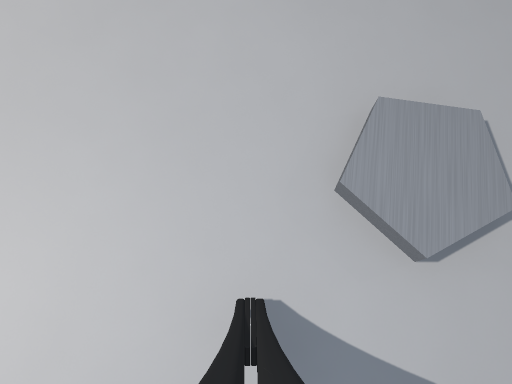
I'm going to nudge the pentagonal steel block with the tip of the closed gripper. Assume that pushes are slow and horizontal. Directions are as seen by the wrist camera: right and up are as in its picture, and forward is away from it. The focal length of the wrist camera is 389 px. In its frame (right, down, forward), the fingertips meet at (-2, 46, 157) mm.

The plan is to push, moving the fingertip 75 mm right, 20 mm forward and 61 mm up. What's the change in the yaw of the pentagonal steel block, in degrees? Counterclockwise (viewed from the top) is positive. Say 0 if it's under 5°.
-13
